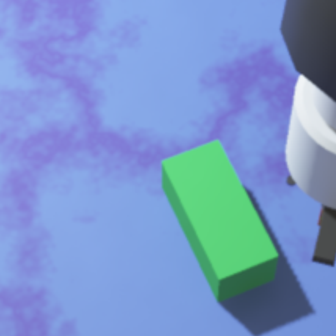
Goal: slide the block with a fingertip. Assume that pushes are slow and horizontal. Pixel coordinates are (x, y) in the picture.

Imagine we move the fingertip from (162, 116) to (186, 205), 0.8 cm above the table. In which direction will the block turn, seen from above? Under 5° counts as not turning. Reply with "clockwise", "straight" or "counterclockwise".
counterclockwise
